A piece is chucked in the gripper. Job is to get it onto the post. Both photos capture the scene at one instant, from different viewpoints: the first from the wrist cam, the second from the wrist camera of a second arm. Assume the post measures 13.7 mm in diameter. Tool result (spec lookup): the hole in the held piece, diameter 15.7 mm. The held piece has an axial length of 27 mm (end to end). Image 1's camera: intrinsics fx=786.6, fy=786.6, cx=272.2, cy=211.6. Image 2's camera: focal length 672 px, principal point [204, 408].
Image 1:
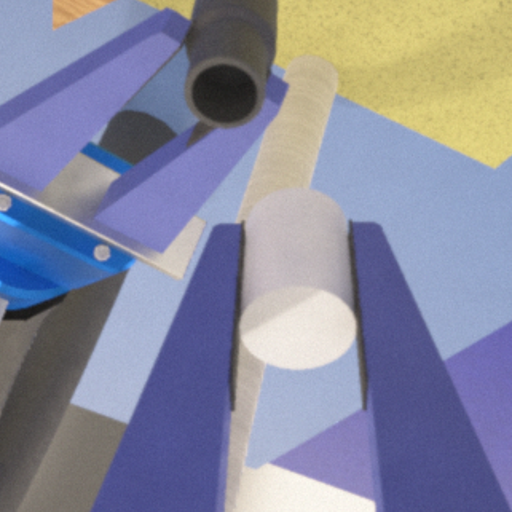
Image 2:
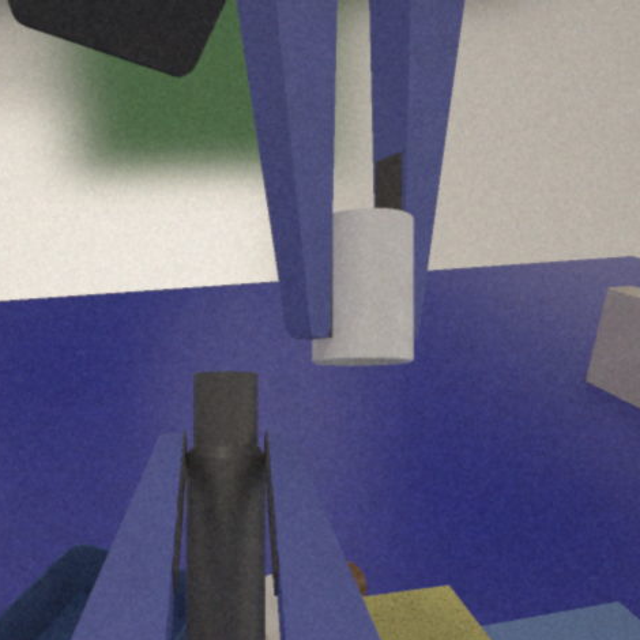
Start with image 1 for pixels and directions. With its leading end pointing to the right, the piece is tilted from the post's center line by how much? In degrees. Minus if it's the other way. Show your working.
Leading end at [296, 227]
20 mm back along its center line: [297, 301]
If it were straight, that would be at [297, 301]
The difference has a component of 0.0 px to the right
At about 5.99 px/mm, that's 0.0 / 5.99 = 0.0 mm
Its rear end leans asin(0.0 / 20) = 0° that way
=> 0
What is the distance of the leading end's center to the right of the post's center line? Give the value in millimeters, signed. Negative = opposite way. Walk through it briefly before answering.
Leading end at [296, 227], post at [224, 94]
Gap along the axis ≈ 1.2 mm
Pushed straight on, it lands at [296, 223]
Its miss has a component of 78.3 px to the right
Scale that way ≈ 5.61 px/mm
Offset = 78.3 / 5.61 = 14.0 mm
=> +14.0
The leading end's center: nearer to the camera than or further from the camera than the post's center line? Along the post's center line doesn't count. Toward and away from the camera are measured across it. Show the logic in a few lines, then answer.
Image 1: leading end at [296, 227], post at [224, 94]
Image 2: leading end at [361, 362], post at [225, 373]
Let g be the gap along the axis, d the offset away from image 1's camera, and s the offset to the right in image 1
s ≈ 13.9 mm
In image 1 it looks 22.3 mm out along the axis: 0.48 g + 0.87 d - 0.09 s = 22.3
In image 2 it looks 2.0 mm out along the axis: 1.0 g + 0.05 d - 0.03 s = 2.0
Solving: g = 1.1 mm, d = 26.5 mm
=> further
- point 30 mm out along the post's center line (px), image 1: [209, 199]
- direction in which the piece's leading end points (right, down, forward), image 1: [0.02, -0.60, 0.80]
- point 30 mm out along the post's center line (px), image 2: [225, 232]
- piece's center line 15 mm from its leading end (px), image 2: [361, 283]
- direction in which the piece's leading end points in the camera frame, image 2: [0.00, 1.00, 0.00]
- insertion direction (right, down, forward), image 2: [0.00, 1.00, 0.00]
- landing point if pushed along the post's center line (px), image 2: [361, 368]
